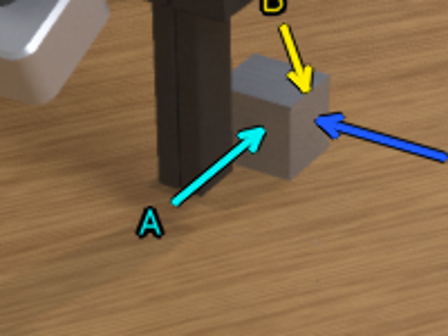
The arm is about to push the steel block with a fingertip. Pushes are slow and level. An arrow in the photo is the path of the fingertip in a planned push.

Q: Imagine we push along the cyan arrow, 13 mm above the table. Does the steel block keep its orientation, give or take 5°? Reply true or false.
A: true
